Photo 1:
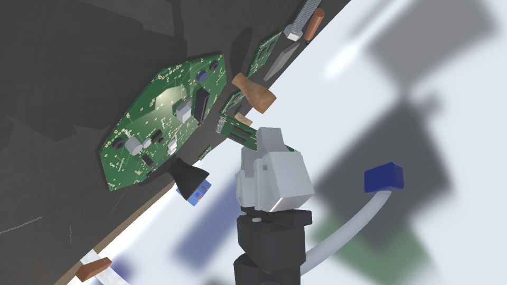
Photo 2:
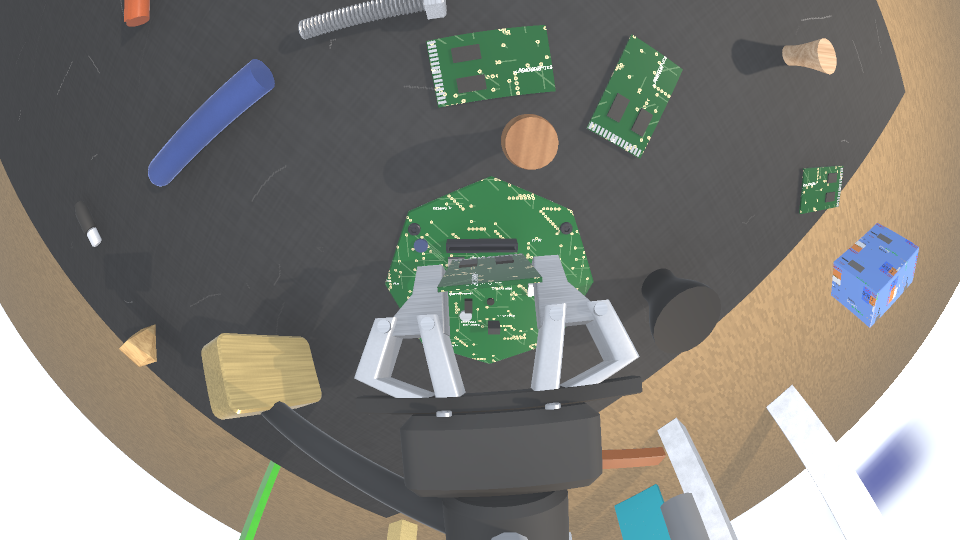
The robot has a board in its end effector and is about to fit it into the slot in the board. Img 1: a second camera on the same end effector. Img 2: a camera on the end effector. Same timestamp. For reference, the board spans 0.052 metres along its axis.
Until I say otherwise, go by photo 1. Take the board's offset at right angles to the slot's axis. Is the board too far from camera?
Yes

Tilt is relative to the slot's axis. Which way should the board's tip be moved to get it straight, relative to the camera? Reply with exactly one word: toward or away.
away

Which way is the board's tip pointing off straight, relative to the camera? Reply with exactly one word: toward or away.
toward

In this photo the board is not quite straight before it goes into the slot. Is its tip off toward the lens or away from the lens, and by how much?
Toward the lens, 6°

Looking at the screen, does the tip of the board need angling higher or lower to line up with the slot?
Higher

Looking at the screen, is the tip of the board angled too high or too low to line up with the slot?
Too low
